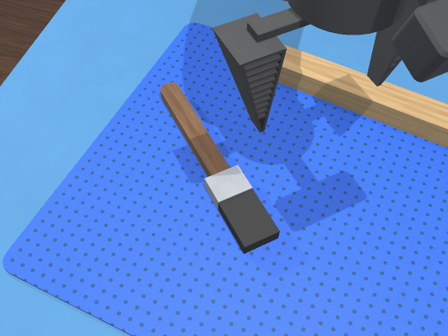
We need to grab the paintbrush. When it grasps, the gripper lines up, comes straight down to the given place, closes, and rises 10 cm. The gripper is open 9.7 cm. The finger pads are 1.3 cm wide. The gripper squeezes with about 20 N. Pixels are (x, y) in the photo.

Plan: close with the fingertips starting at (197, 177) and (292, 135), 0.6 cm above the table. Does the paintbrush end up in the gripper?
Yes.
